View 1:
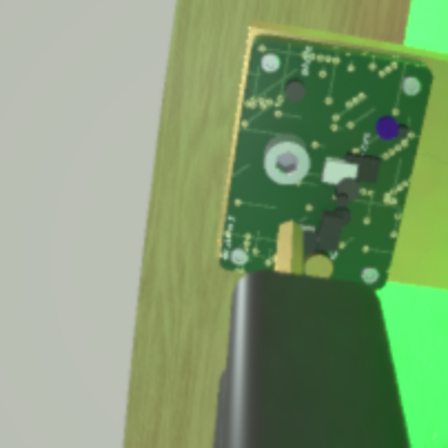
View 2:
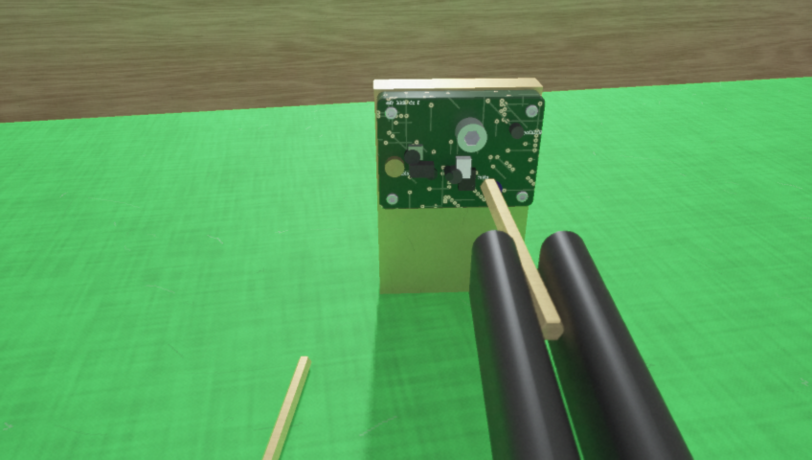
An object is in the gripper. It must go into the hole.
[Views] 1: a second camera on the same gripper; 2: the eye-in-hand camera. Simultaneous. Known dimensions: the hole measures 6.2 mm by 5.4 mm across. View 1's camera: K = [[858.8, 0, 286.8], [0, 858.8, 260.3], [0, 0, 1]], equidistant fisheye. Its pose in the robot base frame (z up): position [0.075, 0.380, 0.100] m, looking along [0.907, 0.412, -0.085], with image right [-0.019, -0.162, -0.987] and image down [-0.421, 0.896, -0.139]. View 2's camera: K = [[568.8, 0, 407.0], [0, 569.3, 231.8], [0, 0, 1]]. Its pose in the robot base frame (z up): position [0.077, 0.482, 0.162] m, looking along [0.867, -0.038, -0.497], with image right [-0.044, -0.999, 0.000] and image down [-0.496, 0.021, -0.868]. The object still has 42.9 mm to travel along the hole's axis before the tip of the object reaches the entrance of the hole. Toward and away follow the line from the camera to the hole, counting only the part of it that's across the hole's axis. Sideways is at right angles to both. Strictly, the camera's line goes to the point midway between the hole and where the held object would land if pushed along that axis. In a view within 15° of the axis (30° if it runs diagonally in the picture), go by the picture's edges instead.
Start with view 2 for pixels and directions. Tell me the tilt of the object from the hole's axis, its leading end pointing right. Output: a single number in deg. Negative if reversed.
-1

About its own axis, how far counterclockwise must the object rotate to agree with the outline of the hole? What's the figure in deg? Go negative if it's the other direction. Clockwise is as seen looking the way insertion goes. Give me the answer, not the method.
0

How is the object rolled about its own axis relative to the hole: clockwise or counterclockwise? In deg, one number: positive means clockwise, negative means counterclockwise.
0
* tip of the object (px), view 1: [290, 231]
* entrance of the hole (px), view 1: [287, 163]
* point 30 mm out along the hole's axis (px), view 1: [289, 206]
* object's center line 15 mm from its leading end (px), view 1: [289, 261]
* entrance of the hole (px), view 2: [472, 138]
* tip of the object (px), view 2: [488, 186]
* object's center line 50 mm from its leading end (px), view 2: [524, 266]
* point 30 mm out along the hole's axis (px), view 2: [484, 169]
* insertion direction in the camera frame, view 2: [-0.04, -0.50, 0.87]
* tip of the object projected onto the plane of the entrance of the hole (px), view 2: [470, 138]
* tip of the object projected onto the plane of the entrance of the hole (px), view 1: [286, 166]

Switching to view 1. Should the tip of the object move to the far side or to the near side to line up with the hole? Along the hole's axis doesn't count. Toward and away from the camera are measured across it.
near side

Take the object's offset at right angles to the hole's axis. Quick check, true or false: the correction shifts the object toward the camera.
True

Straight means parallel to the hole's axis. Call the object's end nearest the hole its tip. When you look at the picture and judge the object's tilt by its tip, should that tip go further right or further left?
The tip should go further left.

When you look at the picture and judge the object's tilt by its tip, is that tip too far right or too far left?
The tip is too far right.
